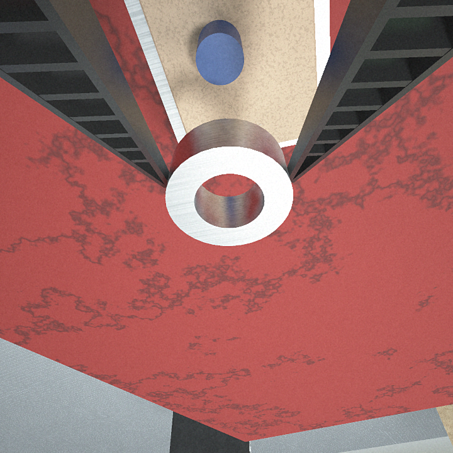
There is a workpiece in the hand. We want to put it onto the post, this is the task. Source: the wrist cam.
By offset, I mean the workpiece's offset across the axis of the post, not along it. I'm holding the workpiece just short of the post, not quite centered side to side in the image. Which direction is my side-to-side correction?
Leftward.
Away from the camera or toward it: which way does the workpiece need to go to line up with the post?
toward
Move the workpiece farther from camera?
No
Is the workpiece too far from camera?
Yes
